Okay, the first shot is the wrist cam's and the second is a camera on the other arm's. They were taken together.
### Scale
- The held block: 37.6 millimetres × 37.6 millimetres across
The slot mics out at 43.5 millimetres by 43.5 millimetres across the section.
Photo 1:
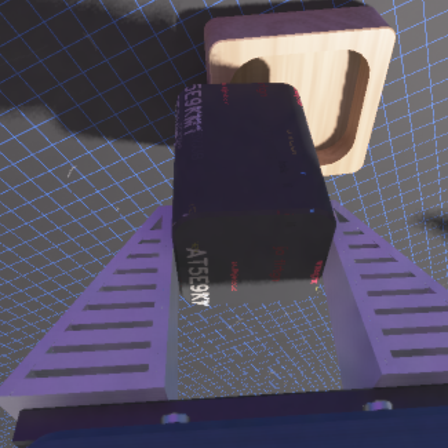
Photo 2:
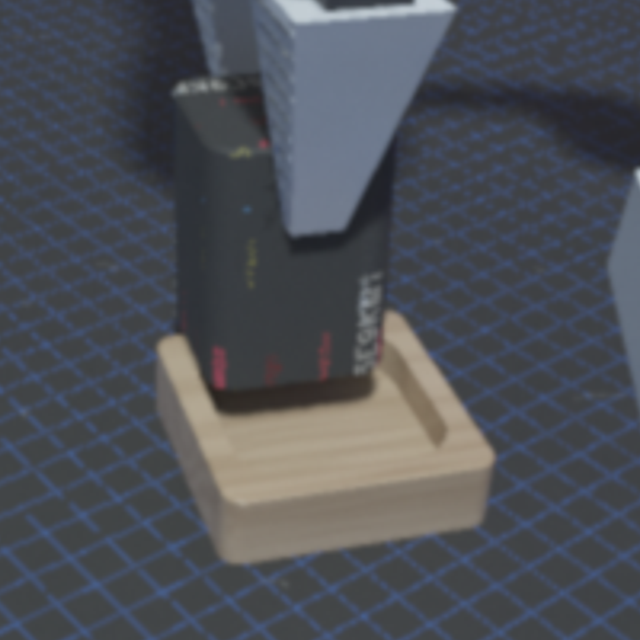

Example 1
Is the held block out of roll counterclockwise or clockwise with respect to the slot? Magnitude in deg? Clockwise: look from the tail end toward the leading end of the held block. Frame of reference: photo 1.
clockwise, 2 degrees
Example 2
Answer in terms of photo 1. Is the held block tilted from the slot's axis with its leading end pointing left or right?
right
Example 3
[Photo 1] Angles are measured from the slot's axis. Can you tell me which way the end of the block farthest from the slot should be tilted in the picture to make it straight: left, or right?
Right
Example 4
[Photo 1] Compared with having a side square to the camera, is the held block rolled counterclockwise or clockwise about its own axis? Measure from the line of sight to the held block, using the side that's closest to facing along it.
clockwise
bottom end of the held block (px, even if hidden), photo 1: (237, 134)
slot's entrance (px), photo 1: (296, 117)
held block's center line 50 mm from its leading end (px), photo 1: (251, 258)
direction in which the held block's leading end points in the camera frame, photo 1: [-0.07, -0.76, 0.65]
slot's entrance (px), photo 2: (319, 397)
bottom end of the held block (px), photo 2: (275, 337)
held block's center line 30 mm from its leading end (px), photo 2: (279, 208)
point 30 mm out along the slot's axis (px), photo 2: (332, 270)
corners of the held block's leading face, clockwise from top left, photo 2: (172, 306), (331, 287), (386, 371), (213, 393)
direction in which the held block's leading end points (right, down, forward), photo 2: [0.00, 0.88, 0.48]
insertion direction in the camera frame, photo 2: [-0.04, 0.84, 0.54]
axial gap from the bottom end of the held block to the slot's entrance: 2 mm
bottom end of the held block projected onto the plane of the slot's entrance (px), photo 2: (275, 344)
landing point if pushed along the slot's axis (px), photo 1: (236, 131)
